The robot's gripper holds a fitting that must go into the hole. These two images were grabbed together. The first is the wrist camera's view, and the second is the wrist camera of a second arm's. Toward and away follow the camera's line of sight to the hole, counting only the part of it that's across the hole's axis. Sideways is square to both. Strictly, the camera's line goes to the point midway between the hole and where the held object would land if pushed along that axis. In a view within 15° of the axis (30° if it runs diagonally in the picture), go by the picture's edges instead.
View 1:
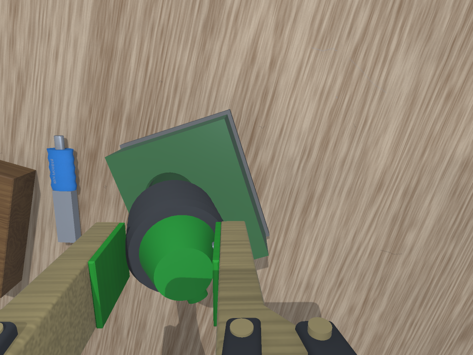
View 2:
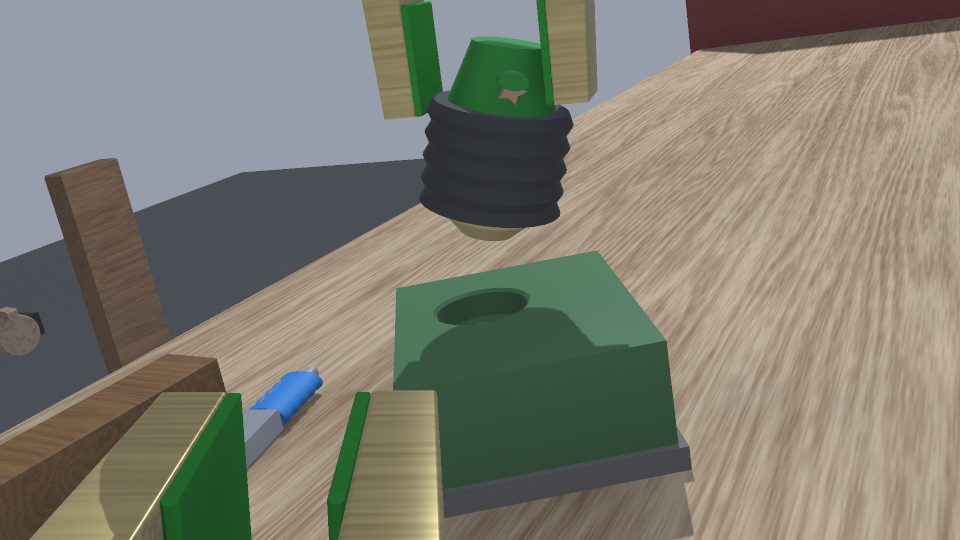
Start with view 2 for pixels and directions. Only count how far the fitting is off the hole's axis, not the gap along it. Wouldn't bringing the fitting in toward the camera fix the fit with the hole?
No

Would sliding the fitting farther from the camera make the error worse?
No

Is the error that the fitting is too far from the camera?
No

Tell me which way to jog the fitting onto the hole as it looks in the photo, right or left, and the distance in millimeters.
Left, 5.2 millimeters

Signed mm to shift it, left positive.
5.2 mm

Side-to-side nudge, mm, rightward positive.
-5.2 mm

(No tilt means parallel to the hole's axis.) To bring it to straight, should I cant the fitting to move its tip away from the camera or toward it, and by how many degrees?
Tip toward the camera, 5°

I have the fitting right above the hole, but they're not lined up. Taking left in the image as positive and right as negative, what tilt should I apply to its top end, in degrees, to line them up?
16°
